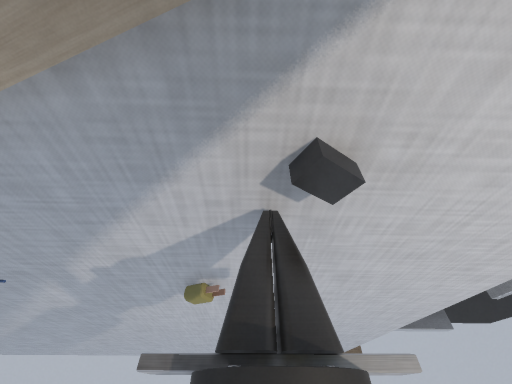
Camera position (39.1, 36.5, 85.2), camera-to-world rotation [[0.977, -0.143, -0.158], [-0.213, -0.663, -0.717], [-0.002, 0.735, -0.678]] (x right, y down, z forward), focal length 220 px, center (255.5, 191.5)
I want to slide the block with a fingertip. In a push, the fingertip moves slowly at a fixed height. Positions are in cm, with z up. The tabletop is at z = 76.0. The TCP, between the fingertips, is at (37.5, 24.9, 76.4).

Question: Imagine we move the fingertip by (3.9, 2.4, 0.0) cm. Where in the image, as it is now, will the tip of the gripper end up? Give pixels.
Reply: (331, 181)

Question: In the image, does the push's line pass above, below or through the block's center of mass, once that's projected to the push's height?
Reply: Below it

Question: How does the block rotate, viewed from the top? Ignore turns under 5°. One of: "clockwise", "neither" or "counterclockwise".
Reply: counterclockwise
